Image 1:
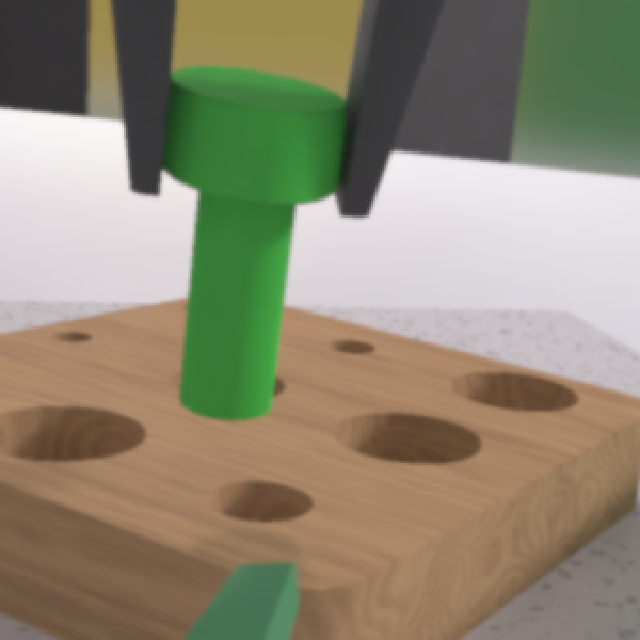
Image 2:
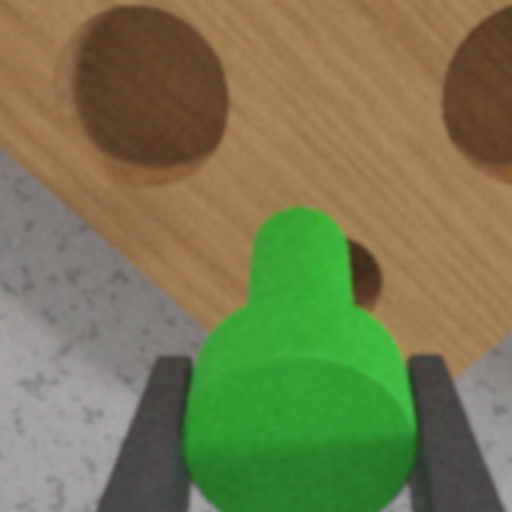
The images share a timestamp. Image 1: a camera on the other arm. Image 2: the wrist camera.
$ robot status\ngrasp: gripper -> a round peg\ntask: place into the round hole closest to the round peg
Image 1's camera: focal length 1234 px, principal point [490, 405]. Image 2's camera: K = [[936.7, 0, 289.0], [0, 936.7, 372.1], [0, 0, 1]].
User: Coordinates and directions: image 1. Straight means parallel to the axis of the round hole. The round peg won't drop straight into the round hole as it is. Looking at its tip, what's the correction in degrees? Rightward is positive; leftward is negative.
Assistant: +3°
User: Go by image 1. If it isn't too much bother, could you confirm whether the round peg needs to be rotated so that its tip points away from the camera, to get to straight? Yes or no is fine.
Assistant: No
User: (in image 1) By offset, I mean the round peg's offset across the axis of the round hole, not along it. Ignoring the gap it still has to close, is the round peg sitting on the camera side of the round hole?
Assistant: No
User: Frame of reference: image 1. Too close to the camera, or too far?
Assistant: Too far.
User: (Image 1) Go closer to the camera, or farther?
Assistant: Closer.
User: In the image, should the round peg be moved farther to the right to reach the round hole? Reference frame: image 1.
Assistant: Yes
